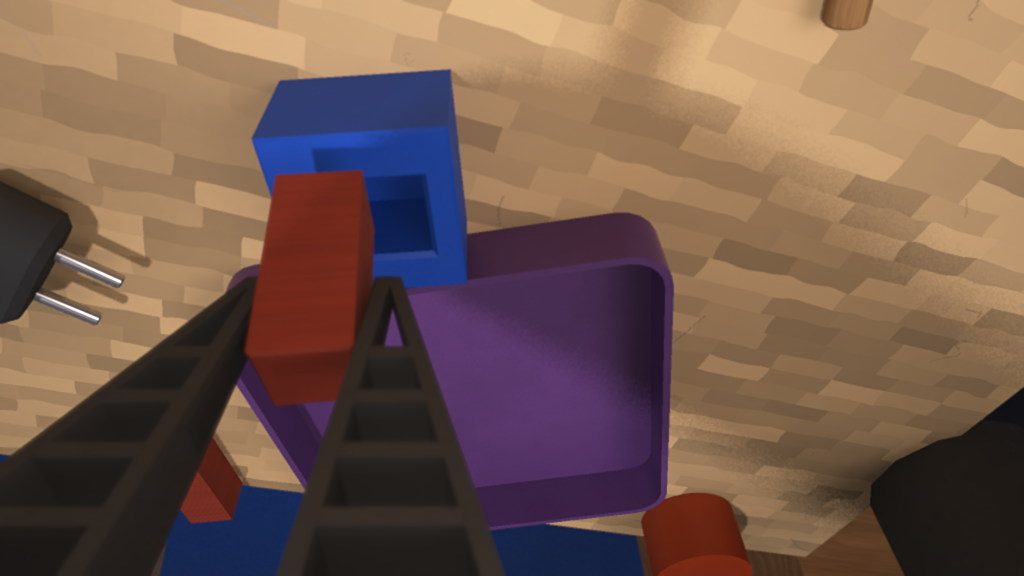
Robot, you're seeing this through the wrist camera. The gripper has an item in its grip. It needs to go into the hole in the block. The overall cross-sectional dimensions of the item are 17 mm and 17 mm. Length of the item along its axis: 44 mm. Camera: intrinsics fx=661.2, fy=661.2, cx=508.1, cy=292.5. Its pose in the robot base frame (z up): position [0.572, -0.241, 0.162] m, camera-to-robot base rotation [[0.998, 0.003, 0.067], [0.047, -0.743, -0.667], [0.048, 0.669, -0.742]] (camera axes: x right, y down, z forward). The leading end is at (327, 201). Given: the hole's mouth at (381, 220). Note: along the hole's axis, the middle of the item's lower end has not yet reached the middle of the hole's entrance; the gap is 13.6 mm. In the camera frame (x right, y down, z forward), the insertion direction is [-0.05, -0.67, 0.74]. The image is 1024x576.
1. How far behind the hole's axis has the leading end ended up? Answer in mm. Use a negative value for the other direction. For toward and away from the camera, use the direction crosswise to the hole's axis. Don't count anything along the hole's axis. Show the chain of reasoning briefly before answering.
Leading end at (327, 201), hole at (381, 220)
Gap along the axis ≈ 13.6 mm
Pushed straight in, it lands at (337, 167)
Its miss has a component of 42.0 px toward the viewer
Scale that way ≈ 3.55 px/mm
Offset = 42.0 / 3.55 = 11.8 mm
So: -11.8
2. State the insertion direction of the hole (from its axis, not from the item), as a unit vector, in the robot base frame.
[0.00, 0.00, -1.00]
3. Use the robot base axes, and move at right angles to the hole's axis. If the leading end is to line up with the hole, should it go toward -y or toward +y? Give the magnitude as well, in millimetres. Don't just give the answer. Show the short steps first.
Move to the right ≈ 12.4 mm, along [0.96, -0.27, 0.00]
Move away from the viewer ≈ 11.8 mm, along [-0.27, -0.96, 0.00]
y: 12.4 × -0.27 + 11.8 × -0.96 = -14.7 mm
So: -y, 14.7 mm
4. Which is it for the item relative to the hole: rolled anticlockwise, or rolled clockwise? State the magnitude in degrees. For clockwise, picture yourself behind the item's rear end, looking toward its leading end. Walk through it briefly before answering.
Across its leading end, its midline runs from (289, 203) to (365, 199)
Matched to the hole, that would run from (290, 204) to (365, 197)
So it's rolled about 3° clockwise
So: Clockwise, 3°
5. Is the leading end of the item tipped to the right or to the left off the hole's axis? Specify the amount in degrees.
Left, 6°
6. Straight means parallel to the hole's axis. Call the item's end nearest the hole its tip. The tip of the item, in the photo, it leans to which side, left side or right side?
left
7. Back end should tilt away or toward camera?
toward
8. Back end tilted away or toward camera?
away
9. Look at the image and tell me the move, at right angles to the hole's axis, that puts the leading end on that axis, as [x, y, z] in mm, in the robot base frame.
[8.7, -14.7, 0.0]
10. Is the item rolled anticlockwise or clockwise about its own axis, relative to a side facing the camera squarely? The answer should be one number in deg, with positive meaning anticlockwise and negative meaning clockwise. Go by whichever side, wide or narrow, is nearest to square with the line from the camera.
15
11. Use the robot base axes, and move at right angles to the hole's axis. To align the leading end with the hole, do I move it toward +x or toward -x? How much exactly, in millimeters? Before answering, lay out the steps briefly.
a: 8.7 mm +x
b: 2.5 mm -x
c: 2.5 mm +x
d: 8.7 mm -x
Move to the right ≈ 12.4 mm, along [0.96, -0.27, 0.00]
Move away from the viewer ≈ 11.8 mm, along [-0.27, -0.96, 0.00]
x: 12.4 × 0.96 + 11.8 × -0.27 = 8.7 mm
So: a
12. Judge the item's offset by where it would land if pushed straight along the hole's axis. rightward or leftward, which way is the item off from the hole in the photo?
leftward
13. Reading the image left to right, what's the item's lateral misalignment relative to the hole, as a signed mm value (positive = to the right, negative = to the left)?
-12.4 mm
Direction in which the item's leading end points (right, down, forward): [-0.10, -0.78, 0.62]
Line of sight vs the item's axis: 44°
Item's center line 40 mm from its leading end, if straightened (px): (290, 338)
